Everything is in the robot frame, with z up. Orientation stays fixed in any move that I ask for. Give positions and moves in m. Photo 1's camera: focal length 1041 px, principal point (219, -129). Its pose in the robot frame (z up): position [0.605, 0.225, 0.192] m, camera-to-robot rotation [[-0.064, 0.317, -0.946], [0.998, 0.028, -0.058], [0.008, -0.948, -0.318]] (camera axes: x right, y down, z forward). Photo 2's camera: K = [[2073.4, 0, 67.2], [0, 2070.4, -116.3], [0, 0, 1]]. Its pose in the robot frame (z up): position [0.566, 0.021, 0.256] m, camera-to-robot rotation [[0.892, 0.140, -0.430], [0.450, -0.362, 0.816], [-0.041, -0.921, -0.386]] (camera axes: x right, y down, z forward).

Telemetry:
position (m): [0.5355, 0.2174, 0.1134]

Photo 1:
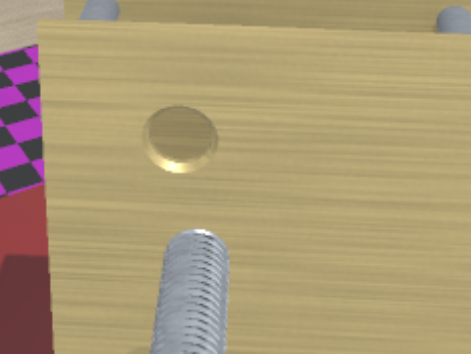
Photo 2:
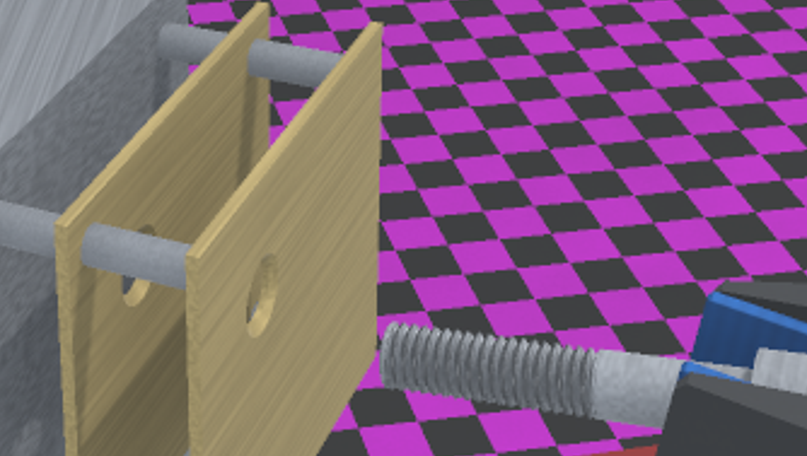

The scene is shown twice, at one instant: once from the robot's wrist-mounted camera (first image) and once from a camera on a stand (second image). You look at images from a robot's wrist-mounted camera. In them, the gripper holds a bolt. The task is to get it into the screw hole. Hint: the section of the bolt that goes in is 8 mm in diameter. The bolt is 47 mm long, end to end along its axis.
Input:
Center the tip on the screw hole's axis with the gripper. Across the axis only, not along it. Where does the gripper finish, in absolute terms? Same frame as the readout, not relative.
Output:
[0.5355, 0.2139, 0.1200]
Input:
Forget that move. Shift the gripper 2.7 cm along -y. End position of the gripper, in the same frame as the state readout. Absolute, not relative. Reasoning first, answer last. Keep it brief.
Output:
Now at [0.5355, 0.2174, 0.1134]
Move by [0.0000, -0.0270, 0.0000]
x: 0.5355 + 0.0000 = 0.5355
y: 0.2174 - 0.0270 = 0.1904
z: 0.1134 + 0.0000 = 0.1134
So: [0.5355, 0.1904, 0.1134]
